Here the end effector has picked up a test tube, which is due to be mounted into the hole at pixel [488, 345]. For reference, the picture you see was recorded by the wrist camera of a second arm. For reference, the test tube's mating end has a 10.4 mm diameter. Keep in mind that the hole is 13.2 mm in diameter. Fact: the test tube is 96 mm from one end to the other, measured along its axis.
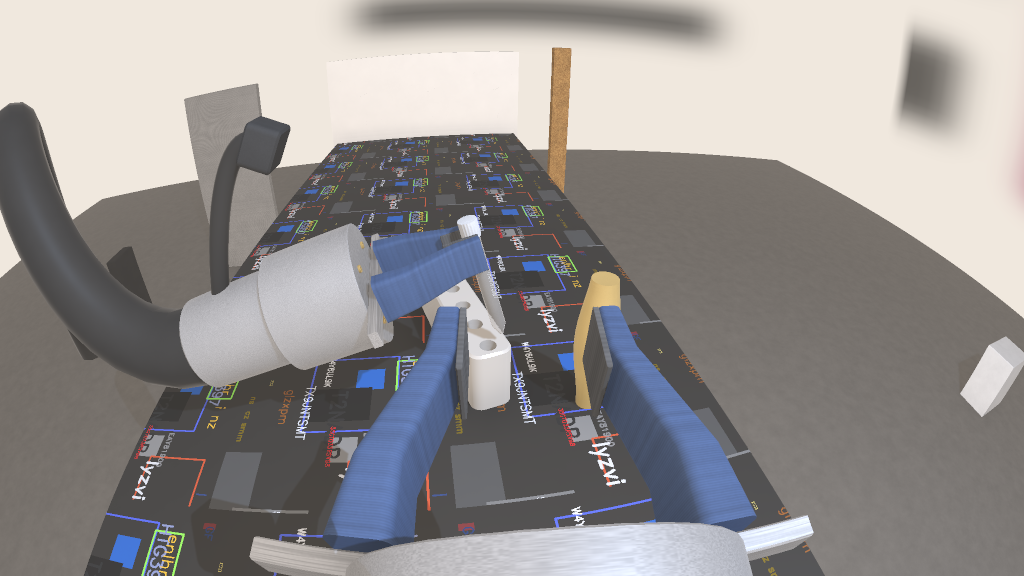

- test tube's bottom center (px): [501, 332]
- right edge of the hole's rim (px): [496, 345]
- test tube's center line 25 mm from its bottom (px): [493, 307]
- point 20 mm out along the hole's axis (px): [487, 323]
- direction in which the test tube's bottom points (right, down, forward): [0.22, 0.80, 0.56]
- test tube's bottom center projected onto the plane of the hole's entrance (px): [501, 342]
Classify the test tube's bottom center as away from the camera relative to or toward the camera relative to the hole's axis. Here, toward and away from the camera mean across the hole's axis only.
away
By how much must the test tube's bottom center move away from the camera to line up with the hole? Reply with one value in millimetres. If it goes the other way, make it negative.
-3.2
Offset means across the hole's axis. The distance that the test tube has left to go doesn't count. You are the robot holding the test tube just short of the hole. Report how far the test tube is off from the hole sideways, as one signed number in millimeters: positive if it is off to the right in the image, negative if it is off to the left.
+10.3 mm
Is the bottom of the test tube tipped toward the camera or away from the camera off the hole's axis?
away
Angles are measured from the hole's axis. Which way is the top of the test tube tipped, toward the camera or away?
toward
